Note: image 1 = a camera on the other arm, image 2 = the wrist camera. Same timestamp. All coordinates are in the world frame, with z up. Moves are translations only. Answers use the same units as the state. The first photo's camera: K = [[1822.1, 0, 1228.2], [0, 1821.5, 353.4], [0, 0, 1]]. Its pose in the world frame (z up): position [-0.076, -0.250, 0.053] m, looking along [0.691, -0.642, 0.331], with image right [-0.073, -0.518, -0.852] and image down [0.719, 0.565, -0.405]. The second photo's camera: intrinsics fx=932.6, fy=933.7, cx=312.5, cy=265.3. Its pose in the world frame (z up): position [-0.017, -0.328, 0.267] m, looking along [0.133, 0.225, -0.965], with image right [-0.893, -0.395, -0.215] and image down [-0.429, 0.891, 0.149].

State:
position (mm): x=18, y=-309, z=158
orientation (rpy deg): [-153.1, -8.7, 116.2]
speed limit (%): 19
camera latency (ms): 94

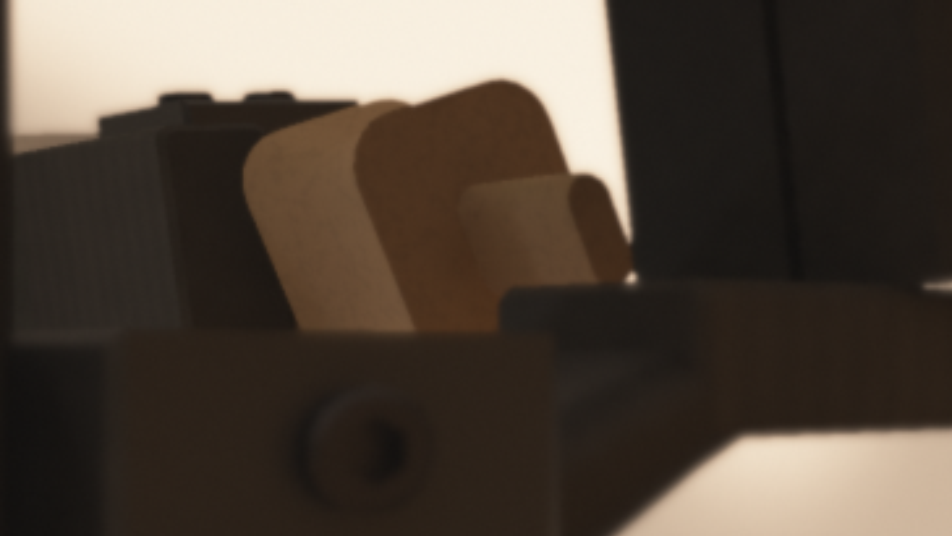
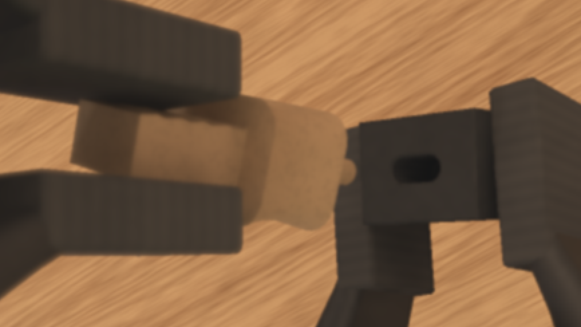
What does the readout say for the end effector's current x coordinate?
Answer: 18 mm

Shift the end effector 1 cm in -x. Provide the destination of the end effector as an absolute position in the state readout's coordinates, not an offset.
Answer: x=8, y=-309, z=158

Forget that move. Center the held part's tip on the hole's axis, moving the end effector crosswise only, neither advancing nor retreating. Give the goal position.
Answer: x=13, y=-312, z=161

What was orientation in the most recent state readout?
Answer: [-153.1, -8.7, 116.2]
